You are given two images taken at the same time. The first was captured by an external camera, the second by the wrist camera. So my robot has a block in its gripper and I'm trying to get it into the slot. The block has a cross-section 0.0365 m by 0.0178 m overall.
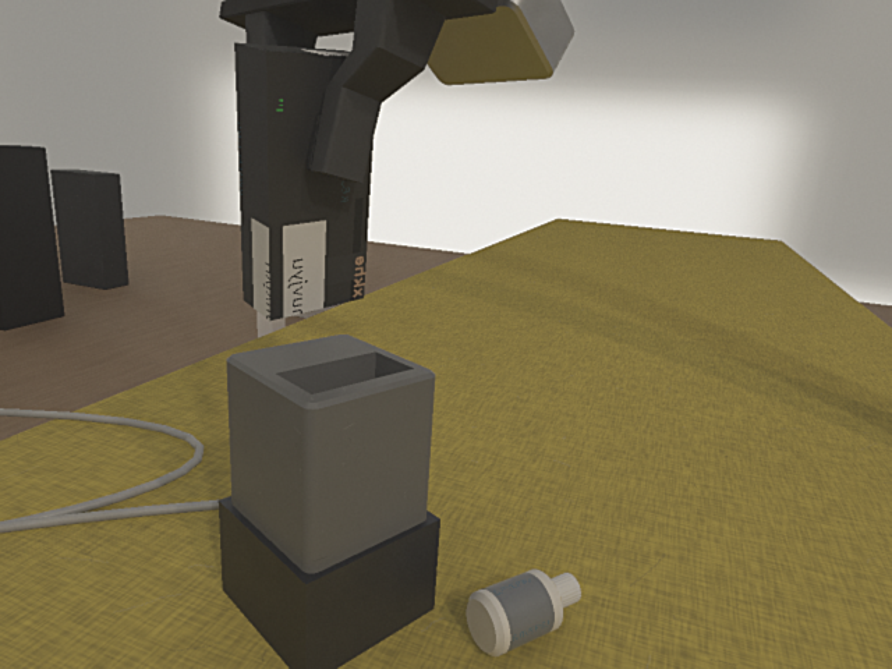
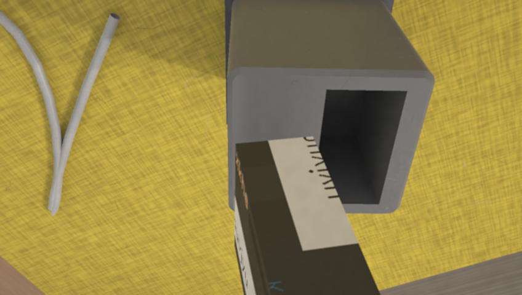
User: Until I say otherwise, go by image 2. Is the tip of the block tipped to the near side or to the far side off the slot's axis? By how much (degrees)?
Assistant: 7° to the near side
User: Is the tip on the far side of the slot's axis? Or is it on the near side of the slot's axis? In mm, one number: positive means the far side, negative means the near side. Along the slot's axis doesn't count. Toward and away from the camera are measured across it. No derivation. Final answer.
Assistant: -5.9
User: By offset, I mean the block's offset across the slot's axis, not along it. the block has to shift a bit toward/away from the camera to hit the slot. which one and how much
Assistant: away, 5.9 mm
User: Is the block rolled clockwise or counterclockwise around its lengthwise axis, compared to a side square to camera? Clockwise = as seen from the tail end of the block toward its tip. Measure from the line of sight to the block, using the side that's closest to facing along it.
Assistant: clockwise
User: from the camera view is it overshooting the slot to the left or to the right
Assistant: to the left
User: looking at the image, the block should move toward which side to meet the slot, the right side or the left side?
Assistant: the right side
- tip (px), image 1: (305, 299)
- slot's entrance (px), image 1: (347, 371)
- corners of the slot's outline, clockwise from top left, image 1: (274, 373), (375, 351), (414, 368), (311, 394)
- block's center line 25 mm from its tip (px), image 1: (306, 229)
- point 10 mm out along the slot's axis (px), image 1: (347, 341)
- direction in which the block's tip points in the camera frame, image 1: [-0.12, 0.88, 0.46]
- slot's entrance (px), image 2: (355, 152)
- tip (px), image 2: (270, 195)
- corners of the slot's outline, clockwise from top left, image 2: (326, 89), (407, 90), (379, 204), (311, 203)
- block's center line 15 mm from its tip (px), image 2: (283, 243)
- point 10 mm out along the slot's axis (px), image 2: (362, 174)
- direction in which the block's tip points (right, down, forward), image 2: [-0.19, -0.66, 0.72]
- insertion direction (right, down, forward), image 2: [-0.03, -0.60, 0.80]
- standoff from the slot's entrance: 18.5 mm
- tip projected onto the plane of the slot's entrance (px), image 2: (267, 151)
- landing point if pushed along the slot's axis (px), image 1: (305, 350)
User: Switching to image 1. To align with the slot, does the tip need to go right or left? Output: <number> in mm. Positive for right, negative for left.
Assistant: 13.9
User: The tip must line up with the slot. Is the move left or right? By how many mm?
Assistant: 13.9 mm right
